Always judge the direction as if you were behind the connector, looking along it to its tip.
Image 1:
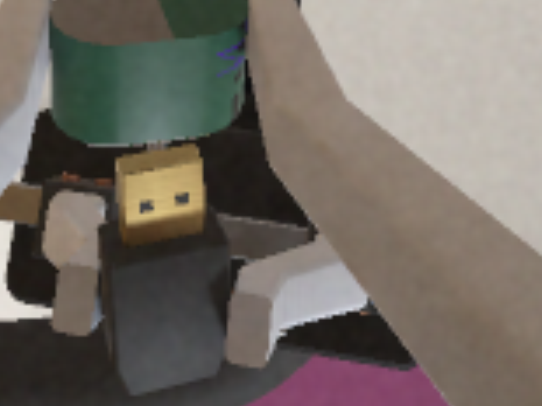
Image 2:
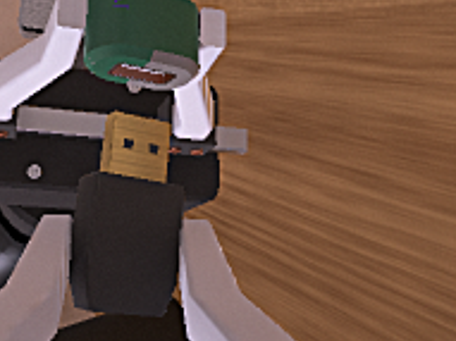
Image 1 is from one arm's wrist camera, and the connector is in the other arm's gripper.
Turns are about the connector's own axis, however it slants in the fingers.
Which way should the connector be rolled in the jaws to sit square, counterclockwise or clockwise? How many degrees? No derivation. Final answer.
25° counterclockwise
